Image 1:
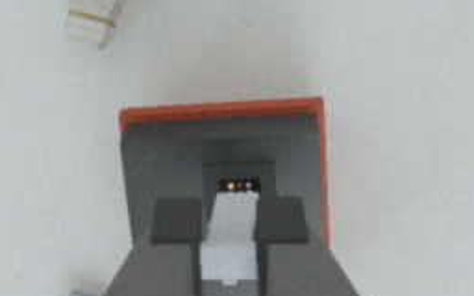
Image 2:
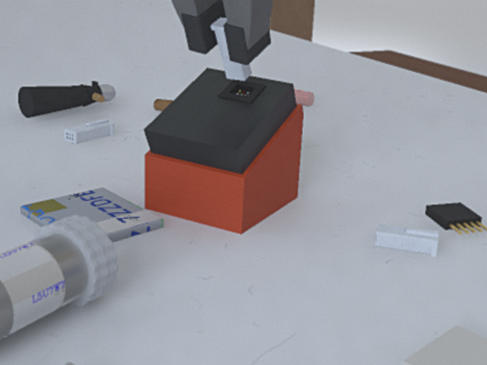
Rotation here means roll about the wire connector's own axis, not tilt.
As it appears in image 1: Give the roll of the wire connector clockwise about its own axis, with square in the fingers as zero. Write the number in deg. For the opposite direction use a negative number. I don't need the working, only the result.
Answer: -3.1
